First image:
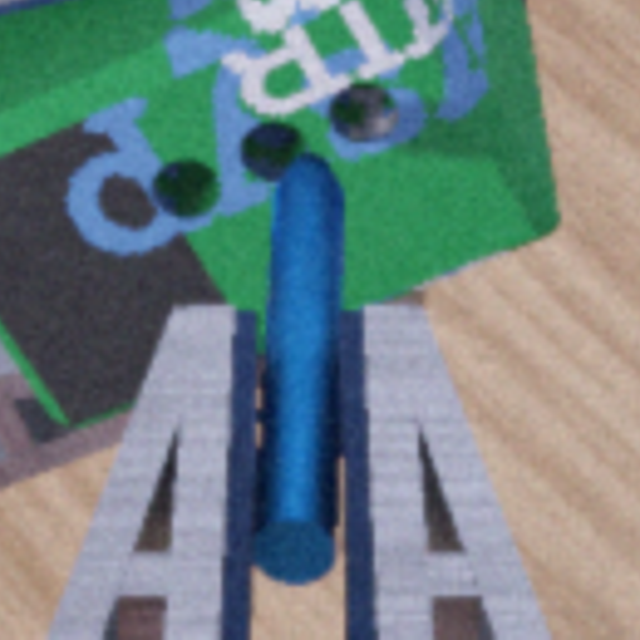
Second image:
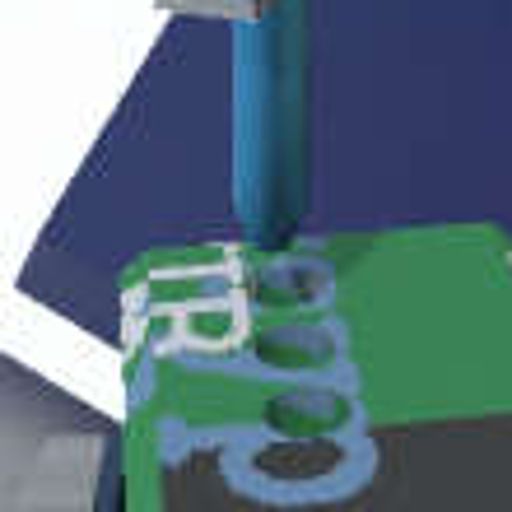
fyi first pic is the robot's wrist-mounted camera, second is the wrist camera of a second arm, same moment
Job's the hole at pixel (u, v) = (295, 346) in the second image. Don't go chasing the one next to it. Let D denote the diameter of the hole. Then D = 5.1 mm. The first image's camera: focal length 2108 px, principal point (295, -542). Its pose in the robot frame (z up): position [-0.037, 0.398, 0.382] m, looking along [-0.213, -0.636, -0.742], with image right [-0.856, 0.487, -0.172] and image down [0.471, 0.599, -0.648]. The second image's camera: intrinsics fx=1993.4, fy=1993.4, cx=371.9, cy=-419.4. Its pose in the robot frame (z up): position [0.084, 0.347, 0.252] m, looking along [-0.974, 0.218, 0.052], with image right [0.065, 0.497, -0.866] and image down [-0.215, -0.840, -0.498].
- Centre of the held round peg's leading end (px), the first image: (310, 168)
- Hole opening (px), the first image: (274, 151)
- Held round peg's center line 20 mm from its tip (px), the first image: (300, 393)
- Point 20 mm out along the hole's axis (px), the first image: (266, 355)
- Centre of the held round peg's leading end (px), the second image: (271, 241)
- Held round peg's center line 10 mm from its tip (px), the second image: (271, 90)
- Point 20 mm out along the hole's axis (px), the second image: (287, 31)
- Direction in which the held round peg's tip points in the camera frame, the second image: [-0.01, 0.98, 0.19]
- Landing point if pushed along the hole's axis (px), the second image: (273, 318)
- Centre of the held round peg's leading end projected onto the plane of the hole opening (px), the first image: (311, 122)
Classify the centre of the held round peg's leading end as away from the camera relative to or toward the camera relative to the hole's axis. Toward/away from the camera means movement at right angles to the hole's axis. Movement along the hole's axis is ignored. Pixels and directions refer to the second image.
Away
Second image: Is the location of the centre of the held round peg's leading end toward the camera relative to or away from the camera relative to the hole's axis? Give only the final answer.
Away
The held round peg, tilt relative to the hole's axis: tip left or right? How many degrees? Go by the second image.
1° left
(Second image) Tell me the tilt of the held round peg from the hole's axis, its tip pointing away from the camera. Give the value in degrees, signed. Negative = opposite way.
2
